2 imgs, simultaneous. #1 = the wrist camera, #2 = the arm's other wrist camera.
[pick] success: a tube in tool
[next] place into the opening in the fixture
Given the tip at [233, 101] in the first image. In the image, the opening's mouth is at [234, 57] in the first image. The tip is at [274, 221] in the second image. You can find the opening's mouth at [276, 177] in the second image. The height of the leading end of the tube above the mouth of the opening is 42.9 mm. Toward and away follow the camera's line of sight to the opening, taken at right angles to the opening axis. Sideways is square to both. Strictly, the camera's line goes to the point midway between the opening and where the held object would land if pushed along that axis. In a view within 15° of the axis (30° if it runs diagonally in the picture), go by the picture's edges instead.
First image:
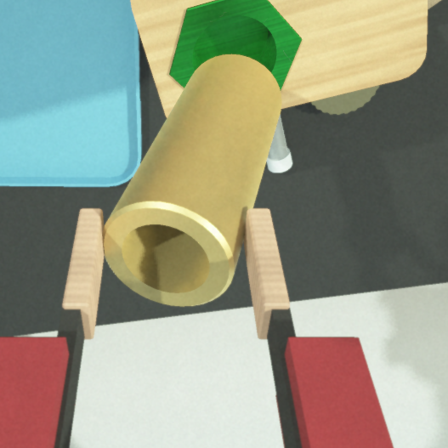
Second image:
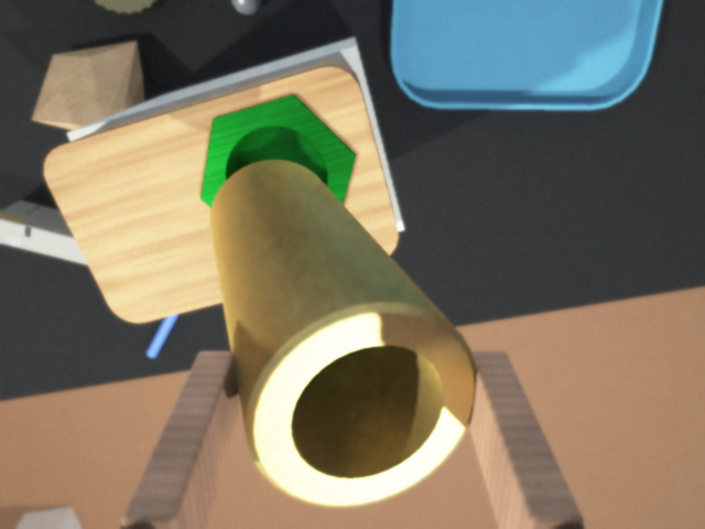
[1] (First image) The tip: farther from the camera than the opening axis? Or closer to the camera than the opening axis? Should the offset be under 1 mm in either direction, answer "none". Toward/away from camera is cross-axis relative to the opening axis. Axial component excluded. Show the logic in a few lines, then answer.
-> The first image: tip at [233, 101], opening at [234, 57]
The second image: tip at [274, 221], opening at [276, 177]
Let g be the gap along the axis, d the offset away from the first image's camera, and s the offset to the right in the first image
s ≈ -3.8 mm
In the first image it looks 15.1 mm out along the axis: 0.42 g + 0.91 d + 0.02 s = 15.1
In the second image it looks 11.8 mm out along the axis: 0.28 g - 0.71 d + 0.64 s = 11.8
Solving: g = 42.9 mm, d = -3.1 mm
Answer: closer

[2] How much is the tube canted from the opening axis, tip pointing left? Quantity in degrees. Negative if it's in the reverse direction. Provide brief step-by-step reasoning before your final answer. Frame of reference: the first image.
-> Tip at [233, 101]
50 mm back along its center line: [201, 174]
If it were straight, that would be at [246, 178]
The difference has a component of 43.1 px left
At about 3.21 px/mm, that's 43.1 / 3.21 = 13.4 mm
Its tail end leans asin(13.4 / 50) = 16° that way, so its tip points right
Answer: -16

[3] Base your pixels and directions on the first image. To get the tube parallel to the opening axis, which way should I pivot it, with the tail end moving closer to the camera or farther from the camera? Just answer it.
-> farther

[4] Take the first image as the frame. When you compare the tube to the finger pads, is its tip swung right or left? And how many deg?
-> 16° right
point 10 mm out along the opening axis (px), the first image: [236, 67]
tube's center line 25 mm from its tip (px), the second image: [289, 253]
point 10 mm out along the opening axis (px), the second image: [273, 185]
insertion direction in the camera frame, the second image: [0.00, -0.39, 0.92]
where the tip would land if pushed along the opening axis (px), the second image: [289, 183]
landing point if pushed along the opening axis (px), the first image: [224, 53]
